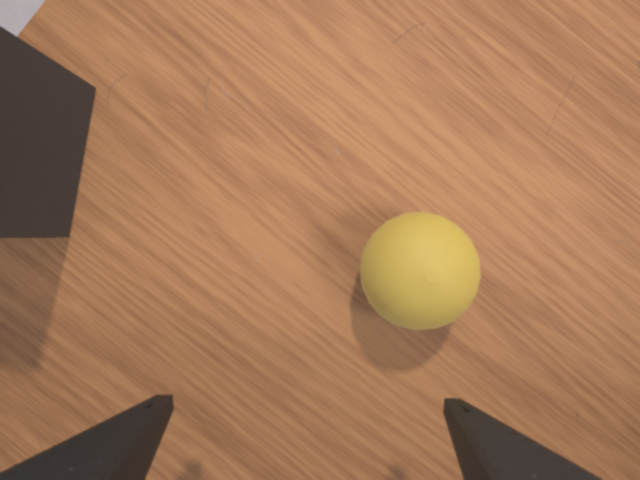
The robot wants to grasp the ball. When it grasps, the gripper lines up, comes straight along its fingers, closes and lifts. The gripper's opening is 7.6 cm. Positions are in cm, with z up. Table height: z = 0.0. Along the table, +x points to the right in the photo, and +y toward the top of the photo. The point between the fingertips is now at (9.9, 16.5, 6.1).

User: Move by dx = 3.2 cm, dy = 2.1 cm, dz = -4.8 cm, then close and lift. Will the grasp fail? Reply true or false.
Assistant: true

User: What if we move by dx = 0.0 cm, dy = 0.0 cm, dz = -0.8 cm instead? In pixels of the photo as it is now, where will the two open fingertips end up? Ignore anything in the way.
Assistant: (182, 391) and (436, 395)

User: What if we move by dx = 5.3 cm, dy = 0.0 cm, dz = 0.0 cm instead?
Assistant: (360, 402) and (633, 406)

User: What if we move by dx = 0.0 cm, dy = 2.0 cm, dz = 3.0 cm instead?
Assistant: (124, 362) and (481, 367)

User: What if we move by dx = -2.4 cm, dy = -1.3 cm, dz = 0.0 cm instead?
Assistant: (88, 448) and (357, 452)
